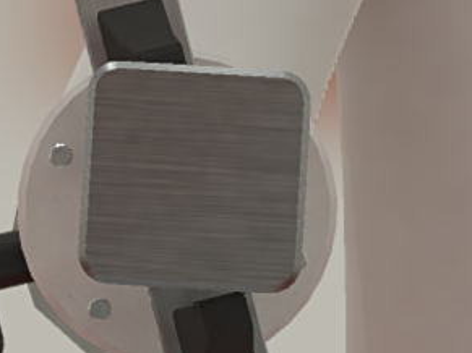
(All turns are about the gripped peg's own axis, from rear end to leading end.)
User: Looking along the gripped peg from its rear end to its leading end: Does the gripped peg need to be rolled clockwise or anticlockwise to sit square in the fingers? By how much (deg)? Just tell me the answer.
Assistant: Clockwise, 18°

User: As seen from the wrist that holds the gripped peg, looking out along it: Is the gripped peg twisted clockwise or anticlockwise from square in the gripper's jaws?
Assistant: Anticlockwise

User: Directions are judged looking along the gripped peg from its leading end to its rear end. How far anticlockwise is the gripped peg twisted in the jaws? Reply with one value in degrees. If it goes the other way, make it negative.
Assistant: -18
